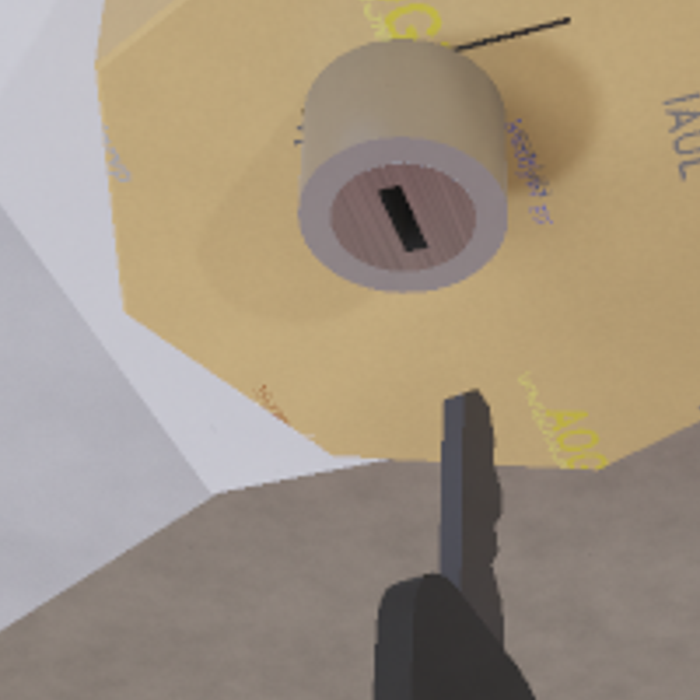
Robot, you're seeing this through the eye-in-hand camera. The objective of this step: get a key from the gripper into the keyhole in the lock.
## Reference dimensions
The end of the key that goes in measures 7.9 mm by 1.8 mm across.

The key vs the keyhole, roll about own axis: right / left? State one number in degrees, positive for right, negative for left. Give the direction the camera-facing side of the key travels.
-8
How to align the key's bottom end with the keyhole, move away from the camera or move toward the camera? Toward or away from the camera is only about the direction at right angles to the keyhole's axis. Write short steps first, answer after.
Leading end at [473, 400], keyhole at [403, 219]
Gap along the axis ≈ 28.3 mm
Pushed straight in, it lands at [470, 158]
Its miss has a component of 60.6 px toward the camera
Scale that way ≈ 8.1 px/mm
Offset = 60.6 / 8.1 = 7.5 mm
Answer: Away
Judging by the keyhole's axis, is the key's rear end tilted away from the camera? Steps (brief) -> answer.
If it were straight, the key would be seen about 50° from end-on
It's seen about 47° from end-on
Its rear end leans 50 - 47 = 3° toward the camera, so its leading end points away from the camera
Answer: No
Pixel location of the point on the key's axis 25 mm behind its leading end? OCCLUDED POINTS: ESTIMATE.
[471, 647]
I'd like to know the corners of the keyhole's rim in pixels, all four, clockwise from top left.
[376, 190], [400, 184], [428, 247], [405, 252]
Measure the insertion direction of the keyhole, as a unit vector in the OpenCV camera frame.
[-0.01, -0.87, 0.50]
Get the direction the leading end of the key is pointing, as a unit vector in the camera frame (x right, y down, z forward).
[0.01, -0.83, 0.55]
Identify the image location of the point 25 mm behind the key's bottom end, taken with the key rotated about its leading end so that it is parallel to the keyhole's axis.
[477, 658]
